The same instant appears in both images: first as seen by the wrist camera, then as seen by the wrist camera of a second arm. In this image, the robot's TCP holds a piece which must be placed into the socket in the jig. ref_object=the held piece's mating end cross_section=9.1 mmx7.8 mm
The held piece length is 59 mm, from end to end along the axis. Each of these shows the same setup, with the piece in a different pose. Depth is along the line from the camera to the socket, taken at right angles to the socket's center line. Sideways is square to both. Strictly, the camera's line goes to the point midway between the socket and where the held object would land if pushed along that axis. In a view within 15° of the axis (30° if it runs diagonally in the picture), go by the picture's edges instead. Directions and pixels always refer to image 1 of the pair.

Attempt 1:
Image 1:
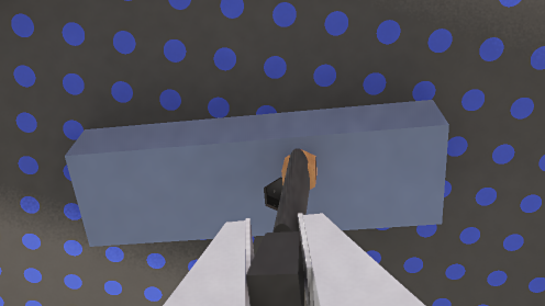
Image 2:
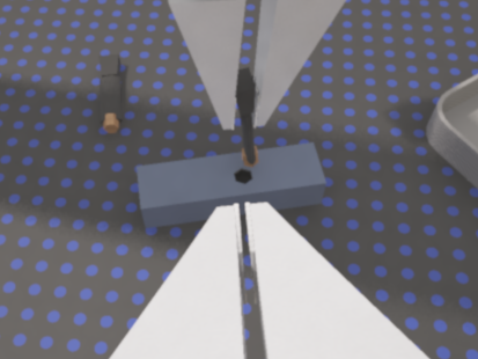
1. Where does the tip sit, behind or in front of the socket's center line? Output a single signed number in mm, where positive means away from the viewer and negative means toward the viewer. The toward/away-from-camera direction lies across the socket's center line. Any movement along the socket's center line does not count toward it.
-9.0
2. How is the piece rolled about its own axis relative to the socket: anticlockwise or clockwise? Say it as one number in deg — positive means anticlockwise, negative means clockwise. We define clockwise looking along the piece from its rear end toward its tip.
2
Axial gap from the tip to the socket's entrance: 0.5 mm

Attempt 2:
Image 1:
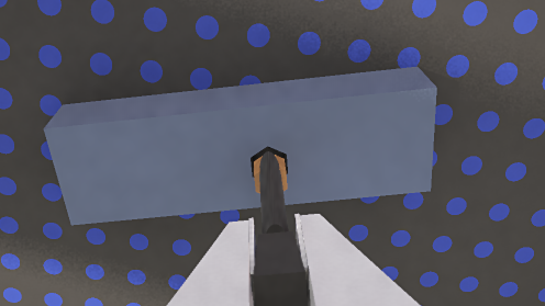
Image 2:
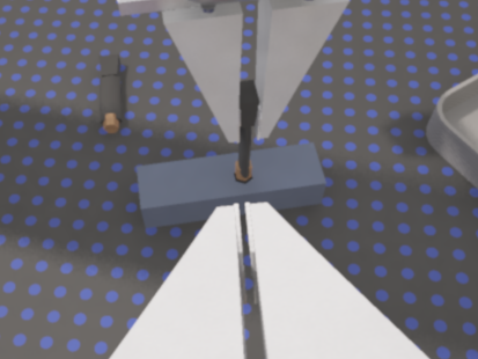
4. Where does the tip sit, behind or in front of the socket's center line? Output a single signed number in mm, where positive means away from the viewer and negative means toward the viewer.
0.0
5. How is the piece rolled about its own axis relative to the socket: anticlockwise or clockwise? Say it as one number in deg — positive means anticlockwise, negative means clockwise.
0
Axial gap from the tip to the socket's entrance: 1.4 mm

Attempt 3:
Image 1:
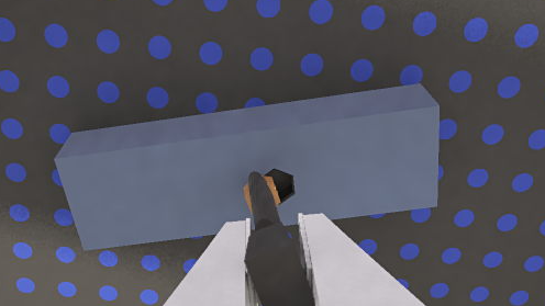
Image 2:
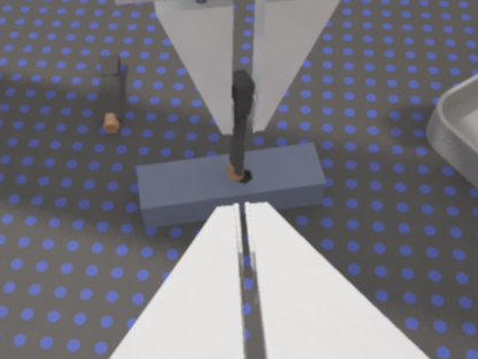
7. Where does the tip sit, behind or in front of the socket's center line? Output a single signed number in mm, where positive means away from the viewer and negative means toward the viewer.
0.0
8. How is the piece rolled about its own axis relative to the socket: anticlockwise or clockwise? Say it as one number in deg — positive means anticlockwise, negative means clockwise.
12
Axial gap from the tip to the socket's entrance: 0.8 mm

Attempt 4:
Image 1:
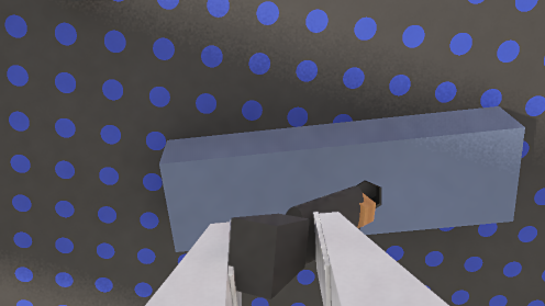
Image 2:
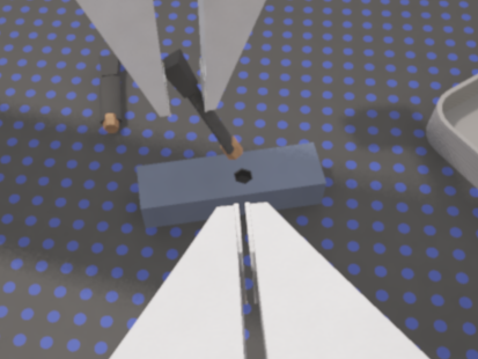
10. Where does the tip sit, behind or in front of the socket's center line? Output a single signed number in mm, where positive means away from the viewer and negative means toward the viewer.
-4.6
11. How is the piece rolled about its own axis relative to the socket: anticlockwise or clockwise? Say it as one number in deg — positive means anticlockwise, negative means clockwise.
-6
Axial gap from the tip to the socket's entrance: 14.3 mm
